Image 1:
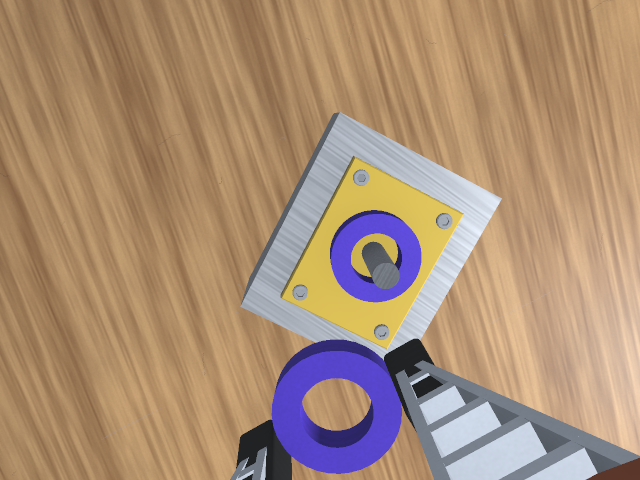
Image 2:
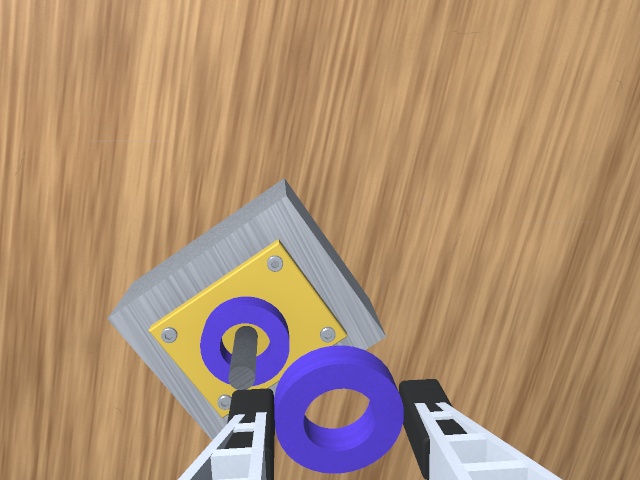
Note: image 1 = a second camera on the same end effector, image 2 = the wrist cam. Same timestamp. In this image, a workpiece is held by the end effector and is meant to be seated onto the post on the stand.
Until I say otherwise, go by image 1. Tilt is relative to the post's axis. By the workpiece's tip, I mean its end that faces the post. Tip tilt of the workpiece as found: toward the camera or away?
As found, the tip is tilted 4° away from the camera.
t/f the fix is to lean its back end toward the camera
false
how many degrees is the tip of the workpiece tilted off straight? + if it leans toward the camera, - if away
-4°
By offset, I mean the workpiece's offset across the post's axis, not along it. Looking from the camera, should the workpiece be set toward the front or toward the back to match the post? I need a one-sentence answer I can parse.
It should be set toward the front.
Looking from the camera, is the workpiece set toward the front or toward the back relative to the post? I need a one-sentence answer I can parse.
It is set toward the back.
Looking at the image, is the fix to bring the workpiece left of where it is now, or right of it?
The fix is to bring it right.
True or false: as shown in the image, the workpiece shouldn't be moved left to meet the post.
True
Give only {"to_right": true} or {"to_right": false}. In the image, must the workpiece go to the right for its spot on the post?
{"to_right": true}
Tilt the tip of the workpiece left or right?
Left
